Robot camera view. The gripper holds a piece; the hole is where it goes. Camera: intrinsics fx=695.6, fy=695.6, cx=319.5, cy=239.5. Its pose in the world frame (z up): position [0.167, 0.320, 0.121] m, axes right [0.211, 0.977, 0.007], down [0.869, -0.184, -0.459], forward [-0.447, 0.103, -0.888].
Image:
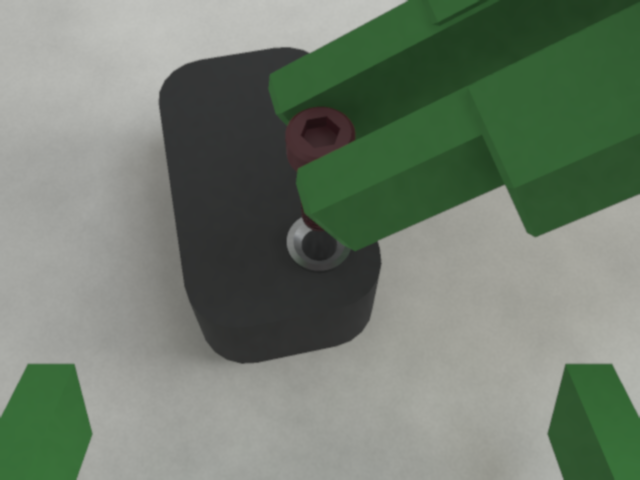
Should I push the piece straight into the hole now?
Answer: Yes. It's lined up and straight, so guide it straight in.
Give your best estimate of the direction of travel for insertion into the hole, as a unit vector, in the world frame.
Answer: [0.00, 0.00, -1.00]
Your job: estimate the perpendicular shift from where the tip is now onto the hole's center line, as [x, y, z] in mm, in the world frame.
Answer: [-0.1, 0.0, 0.0]
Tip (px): (319, 216)
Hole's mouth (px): (319, 241)
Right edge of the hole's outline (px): (337, 241)
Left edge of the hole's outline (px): (301, 240)
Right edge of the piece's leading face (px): (337, 216)
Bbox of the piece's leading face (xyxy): [301, 200, 337, 231]
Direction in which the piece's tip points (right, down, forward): [-0.01, 0.46, 0.89]
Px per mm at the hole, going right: 4.4
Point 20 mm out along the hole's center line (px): (319, 196)
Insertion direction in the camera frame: [-0.01, 0.46, 0.89]
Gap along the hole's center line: 12.0 mm
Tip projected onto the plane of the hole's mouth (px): (319, 241)
